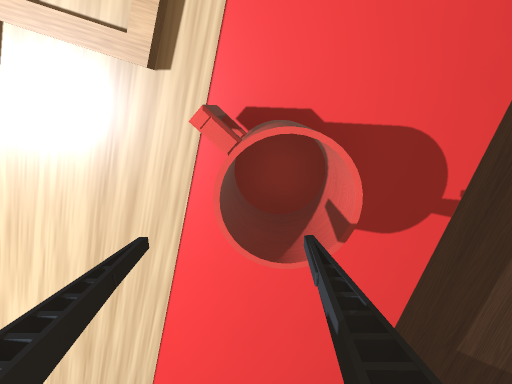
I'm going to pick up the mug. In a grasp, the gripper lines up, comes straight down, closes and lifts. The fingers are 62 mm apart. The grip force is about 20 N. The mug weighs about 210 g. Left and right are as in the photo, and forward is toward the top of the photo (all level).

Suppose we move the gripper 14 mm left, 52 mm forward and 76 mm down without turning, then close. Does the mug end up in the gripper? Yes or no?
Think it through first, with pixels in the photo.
Open fingertips: [164, 108] and [267, 105]
Their height above the table: 48 mm
Way in: clear.
The fingers overlap it by 24 mm from their tips.
They meet a corner or a slope.
That's too steep for friction to hold.
Answer: No

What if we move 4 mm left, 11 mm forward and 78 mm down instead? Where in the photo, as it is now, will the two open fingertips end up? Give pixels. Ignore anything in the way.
[186, 174] and [283, 172]

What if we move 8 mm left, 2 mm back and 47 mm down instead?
[167, 209] and [278, 207]
